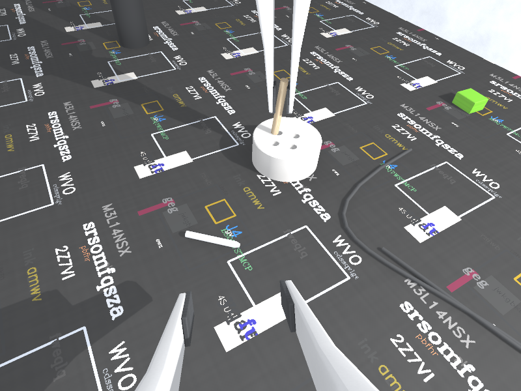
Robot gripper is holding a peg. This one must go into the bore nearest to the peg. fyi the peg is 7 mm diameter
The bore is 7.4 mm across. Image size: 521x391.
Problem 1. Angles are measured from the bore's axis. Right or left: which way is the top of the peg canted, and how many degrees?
Right, 4 degrees

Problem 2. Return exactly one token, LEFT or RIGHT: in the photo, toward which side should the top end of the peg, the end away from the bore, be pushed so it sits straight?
LEFT

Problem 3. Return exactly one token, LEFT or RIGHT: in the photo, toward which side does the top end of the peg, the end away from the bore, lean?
RIGHT

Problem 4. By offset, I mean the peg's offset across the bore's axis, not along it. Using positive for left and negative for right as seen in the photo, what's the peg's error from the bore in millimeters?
+4 mm

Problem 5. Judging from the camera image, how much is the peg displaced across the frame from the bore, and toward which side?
4 mm toward the left

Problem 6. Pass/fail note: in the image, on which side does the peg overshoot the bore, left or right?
Left
